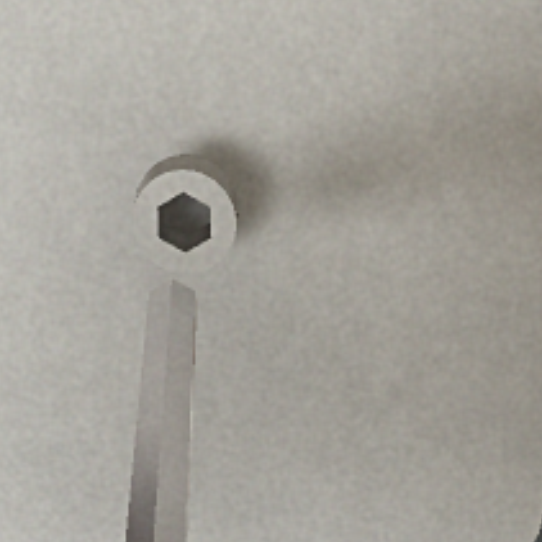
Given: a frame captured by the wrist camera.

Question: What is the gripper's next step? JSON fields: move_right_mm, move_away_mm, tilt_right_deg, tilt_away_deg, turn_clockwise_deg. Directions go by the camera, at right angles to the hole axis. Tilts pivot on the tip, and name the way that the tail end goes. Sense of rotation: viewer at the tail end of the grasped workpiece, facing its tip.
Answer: {"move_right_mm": -0.1, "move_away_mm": -2.7, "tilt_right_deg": -2, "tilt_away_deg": -4, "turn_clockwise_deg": 0}
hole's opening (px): (184, 222)
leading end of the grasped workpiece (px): (173, 302)
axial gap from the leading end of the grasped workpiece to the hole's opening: 13 mm
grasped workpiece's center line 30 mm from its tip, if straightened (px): (149, 453)
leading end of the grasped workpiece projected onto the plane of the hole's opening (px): (180, 254)
